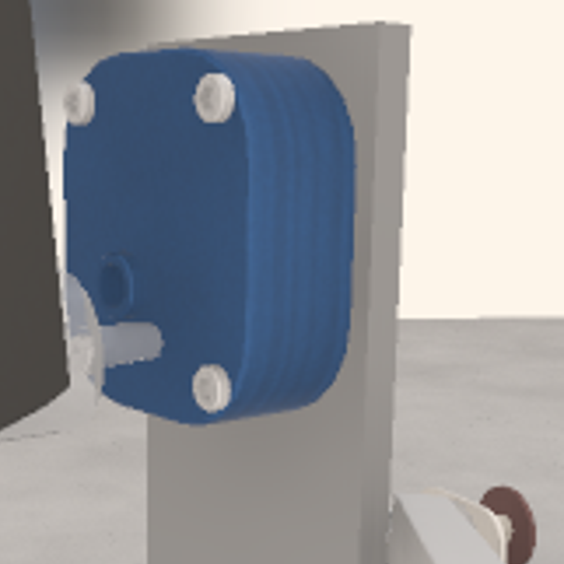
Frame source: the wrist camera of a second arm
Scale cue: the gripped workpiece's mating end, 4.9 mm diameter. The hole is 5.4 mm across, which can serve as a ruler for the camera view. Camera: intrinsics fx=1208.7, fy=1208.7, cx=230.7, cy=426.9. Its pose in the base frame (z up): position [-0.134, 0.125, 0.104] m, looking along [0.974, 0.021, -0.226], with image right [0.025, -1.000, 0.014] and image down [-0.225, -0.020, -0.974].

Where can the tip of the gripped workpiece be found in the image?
[152, 340]
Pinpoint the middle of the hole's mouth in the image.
[111, 286]
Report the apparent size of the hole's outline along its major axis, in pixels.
46 px
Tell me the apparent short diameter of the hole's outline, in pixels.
25 px
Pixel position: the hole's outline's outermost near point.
[124, 284]
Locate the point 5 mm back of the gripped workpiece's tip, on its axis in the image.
[115, 344]
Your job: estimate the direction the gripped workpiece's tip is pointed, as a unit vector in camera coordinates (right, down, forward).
[0.78, -0.13, 0.62]
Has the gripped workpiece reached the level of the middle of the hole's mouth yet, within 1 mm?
Yes
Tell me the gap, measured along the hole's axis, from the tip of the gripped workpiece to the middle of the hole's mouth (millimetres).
0 mm
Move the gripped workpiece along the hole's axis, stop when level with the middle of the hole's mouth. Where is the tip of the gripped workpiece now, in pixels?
[154, 340]
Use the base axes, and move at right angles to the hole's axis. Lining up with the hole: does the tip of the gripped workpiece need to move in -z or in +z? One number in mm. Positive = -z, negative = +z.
-5
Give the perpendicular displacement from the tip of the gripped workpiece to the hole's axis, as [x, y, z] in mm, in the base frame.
[6.7, 5.7, 5.4]
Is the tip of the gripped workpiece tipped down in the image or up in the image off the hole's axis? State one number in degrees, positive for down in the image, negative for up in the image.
0
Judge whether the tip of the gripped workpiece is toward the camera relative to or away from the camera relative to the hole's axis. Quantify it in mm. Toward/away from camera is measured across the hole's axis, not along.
Toward, 8 mm
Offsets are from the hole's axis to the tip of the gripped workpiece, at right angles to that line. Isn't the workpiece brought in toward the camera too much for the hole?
Yes
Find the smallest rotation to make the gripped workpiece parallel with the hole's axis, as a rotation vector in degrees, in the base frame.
[0, 0, 0]
